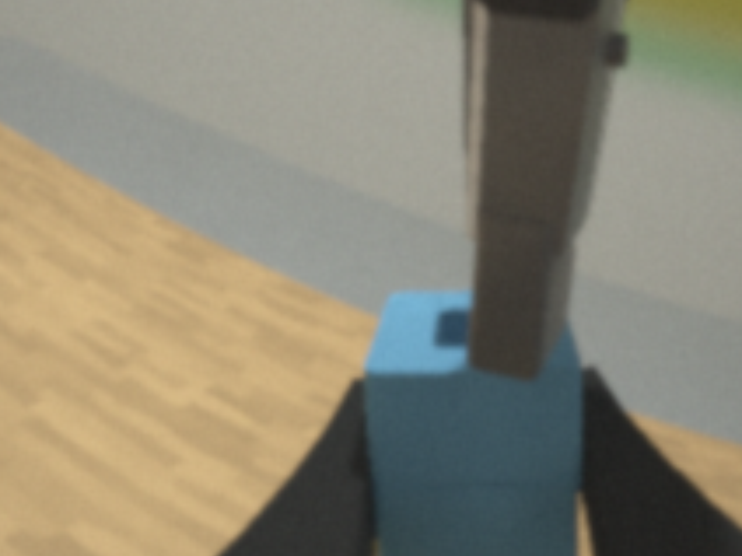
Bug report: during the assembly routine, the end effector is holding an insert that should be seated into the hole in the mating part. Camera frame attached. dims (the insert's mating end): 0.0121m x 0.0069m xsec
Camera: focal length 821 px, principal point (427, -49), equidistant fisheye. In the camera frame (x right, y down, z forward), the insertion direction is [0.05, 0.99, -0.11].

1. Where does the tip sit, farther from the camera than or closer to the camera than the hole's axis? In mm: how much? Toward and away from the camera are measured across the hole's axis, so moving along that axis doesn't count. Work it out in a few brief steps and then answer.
Tip at (517, 346), hole at (473, 325)
Gap along the axis ≈ 3.5 mm
Pushed straight in, it lands at (518, 379)
Its miss has a component of 55.5 px closer to the camera
Scale that way ≈ 3.41 px/mm
Offset = 55.5 / 3.41 = 16.3 mm
Answer: Closer, 16.3 mm

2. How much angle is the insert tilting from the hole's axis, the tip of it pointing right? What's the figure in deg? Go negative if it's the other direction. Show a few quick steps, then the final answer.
Tip at (517, 346)
20 mm back along its center line: (538, 149)
If it were straight, that would be at (510, 142)
The difference has a component of 25.5 px right
At about 11.18 px/mm, that's 25.5 / 11.18 = 2.3 mm
Its tail end leans asin(2.3 / 20) = 7° that way, so its tip points left
Answer: -7

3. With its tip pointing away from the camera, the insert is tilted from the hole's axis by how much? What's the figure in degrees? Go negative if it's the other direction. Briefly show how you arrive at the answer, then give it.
If it were straight, the insert would be seen about 68° from end-on
It's seen about 60° from end-on
Its tail end leans 68 - 60 = 8° closer to the camera, so its tip points farther from the camera
Answer: 8

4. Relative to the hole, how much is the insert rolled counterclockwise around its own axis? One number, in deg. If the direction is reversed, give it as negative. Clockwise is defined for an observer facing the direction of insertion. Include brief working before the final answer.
Across its tip, its midline runs from (484, 339) to (551, 353)
Matched to the hole, that would run from (483, 344) to (552, 347)
So it's rolled about 19° clockwise
Answer: -19

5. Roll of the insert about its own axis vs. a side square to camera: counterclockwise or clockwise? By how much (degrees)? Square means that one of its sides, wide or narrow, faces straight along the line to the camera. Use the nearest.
Clockwise, 14 degrees

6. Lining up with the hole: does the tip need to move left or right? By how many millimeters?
Left, 4.5 mm

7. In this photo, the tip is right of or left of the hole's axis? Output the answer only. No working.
Right

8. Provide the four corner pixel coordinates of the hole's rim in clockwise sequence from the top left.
(438, 307), (509, 305), (513, 345), (431, 348)

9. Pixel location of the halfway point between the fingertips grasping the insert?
(562, 10)
